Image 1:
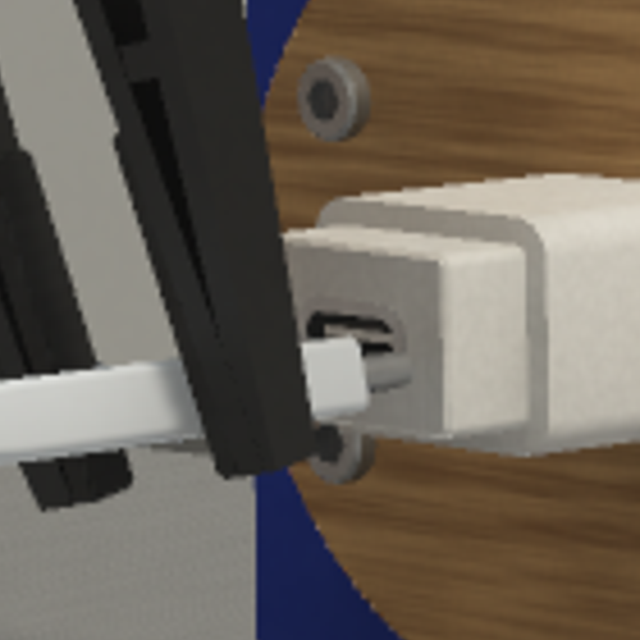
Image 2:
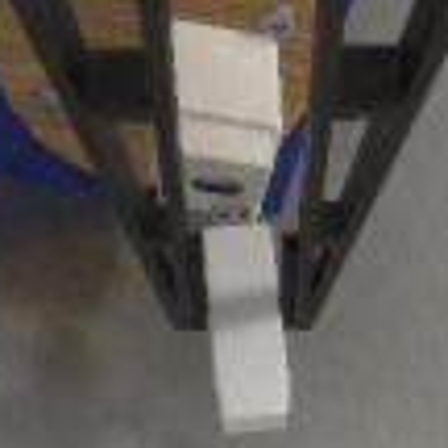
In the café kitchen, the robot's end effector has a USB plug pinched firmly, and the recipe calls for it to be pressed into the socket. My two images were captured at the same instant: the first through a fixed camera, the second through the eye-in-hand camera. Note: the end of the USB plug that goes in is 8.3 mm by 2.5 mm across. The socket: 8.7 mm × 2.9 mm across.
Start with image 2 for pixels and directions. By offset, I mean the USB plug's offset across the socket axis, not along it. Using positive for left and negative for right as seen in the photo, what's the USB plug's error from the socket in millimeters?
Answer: -3.3 mm

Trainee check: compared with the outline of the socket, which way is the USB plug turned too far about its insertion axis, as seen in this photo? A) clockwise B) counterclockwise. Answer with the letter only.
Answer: B

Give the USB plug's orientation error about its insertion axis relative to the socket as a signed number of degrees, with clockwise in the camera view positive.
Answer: -13°

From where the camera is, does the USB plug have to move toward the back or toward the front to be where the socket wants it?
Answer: front

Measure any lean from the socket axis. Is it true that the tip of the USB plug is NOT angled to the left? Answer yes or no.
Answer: no

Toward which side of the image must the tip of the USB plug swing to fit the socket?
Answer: Right
